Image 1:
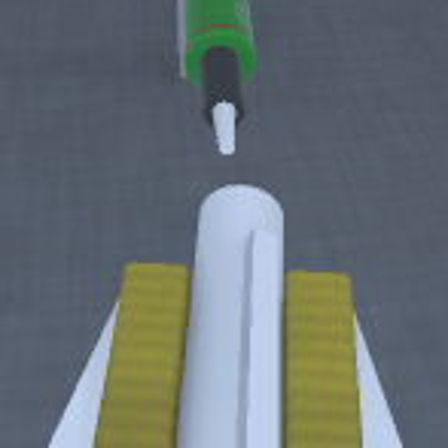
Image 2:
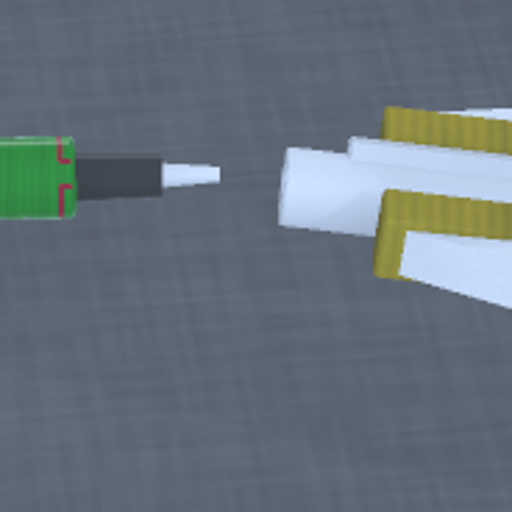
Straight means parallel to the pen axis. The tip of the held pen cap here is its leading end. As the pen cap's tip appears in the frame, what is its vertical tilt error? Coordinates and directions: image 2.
Tip tilted up
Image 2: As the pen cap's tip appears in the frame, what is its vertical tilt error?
Tip tilted up
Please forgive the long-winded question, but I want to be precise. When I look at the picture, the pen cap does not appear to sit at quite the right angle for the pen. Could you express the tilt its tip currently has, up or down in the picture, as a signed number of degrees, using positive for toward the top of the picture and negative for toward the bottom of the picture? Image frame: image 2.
+8°
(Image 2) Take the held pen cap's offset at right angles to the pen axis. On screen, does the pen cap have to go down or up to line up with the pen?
Up
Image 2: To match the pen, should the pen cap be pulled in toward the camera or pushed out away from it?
Pulled in
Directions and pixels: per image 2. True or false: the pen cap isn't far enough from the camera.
False
